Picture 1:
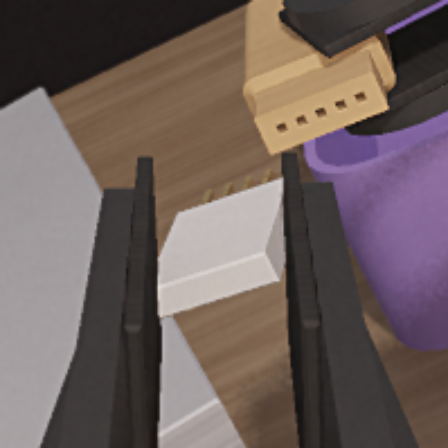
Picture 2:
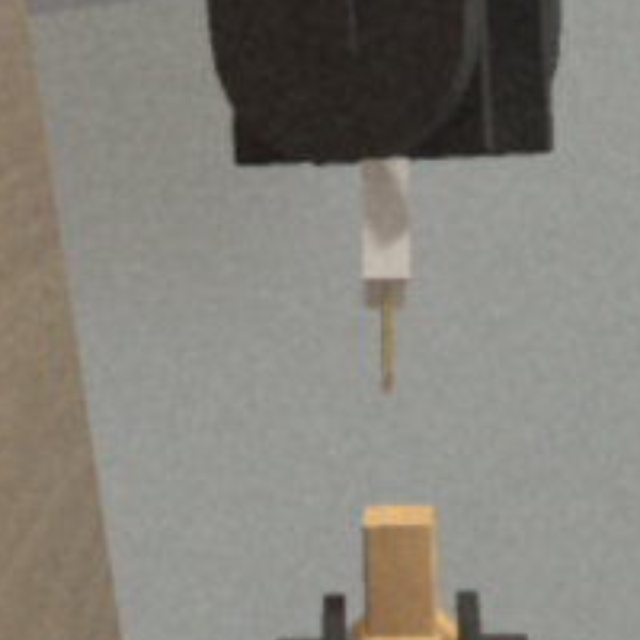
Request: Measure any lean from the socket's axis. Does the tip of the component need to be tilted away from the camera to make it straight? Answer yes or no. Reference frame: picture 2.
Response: yes
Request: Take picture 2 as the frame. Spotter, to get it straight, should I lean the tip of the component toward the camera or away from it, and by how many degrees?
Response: Away from the camera, 9°
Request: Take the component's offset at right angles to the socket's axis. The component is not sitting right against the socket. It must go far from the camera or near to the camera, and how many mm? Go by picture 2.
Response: Near to the camera, by 9.4 mm.
